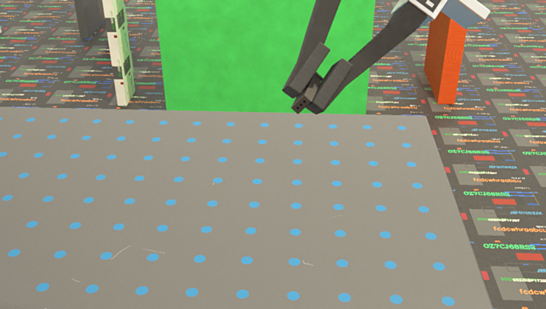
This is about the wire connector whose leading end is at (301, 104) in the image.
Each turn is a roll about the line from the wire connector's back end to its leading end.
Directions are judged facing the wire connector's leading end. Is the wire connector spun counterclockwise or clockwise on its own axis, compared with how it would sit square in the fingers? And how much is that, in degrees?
clockwise, 7.6°
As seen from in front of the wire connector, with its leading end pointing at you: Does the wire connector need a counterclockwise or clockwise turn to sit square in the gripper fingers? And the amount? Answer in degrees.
counterclockwise, 7.6°
